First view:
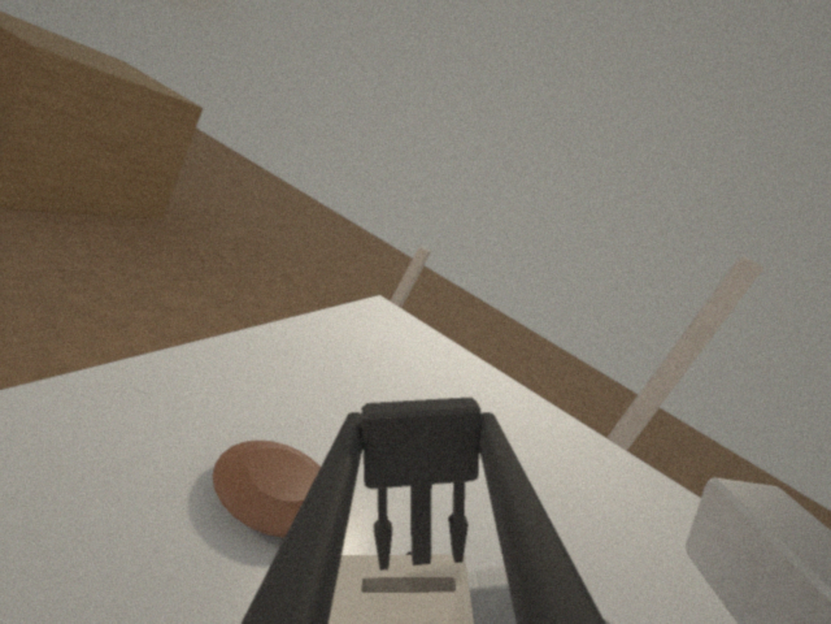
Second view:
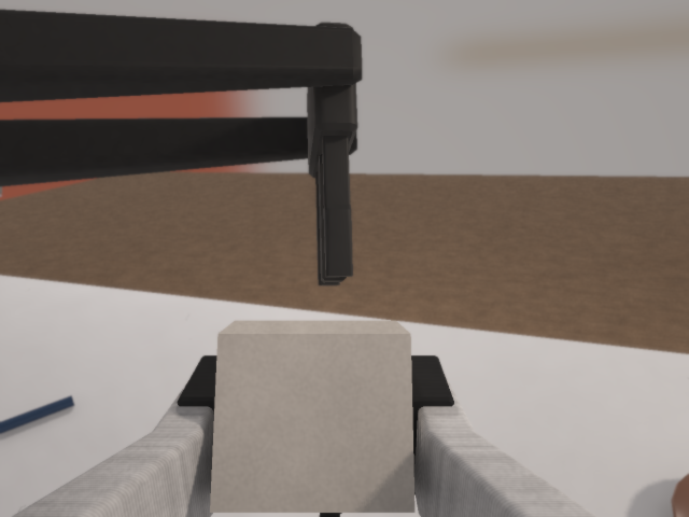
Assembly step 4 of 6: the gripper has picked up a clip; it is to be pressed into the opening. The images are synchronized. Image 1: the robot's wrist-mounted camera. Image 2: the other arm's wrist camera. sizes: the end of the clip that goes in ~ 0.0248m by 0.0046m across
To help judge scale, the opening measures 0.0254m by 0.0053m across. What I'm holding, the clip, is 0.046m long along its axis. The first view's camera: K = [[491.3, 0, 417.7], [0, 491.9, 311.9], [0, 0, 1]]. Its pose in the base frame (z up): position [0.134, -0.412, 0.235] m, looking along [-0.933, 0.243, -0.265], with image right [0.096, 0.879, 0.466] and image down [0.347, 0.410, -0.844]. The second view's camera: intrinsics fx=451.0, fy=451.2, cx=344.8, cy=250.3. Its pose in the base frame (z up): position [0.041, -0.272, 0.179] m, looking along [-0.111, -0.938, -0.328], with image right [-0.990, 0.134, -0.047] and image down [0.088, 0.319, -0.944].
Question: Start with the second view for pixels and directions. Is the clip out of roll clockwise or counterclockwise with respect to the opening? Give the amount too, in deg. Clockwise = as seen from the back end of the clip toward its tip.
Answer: Counterclockwise, 7.2°

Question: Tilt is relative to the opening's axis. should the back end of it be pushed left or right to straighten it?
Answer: right

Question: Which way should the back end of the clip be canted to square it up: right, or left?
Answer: It should be canted right.

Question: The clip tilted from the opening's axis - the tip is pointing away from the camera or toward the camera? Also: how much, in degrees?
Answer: Away, 0.5°

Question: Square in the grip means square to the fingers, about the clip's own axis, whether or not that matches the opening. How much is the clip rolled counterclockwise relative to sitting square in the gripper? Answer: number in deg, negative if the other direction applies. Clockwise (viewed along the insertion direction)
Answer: 7.2

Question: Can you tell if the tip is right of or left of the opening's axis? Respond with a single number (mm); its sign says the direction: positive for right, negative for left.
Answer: 0.3

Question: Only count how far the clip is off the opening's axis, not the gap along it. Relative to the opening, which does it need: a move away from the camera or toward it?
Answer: away

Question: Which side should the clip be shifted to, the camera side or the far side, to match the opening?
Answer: The far side, 3.4 mm.
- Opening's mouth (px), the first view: (408, 584)
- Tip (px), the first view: (420, 559)
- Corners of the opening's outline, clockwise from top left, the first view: (362, 577), (454, 576), (456, 592), (360, 593)
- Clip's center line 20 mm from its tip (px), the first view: (421, 495)
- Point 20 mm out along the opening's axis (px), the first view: (407, 520)
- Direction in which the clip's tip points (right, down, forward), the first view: [0.00, 0.96, 0.28]
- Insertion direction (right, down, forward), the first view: [0.01, 0.97, 0.25]
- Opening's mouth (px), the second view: (331, 321)
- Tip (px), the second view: (333, 281)
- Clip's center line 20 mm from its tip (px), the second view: (330, 182)
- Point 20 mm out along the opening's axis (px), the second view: (332, 222)
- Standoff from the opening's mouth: 7.6 mm
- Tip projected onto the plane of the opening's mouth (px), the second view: (333, 320)
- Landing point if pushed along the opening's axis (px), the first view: (421, 583)
